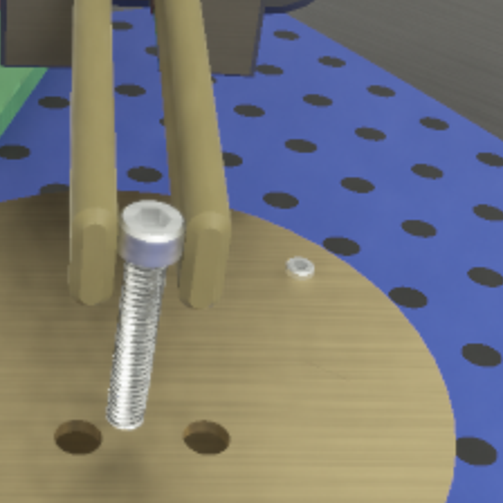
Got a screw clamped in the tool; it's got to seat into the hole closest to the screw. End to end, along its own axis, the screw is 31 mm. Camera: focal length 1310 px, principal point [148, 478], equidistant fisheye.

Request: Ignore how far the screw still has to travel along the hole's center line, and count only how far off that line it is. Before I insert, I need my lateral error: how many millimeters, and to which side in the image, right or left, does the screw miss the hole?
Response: 6 mm, right

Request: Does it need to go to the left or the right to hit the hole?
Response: left

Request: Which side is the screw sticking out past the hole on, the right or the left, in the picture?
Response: right

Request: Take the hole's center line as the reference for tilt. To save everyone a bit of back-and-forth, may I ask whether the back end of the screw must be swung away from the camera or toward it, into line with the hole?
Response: Toward
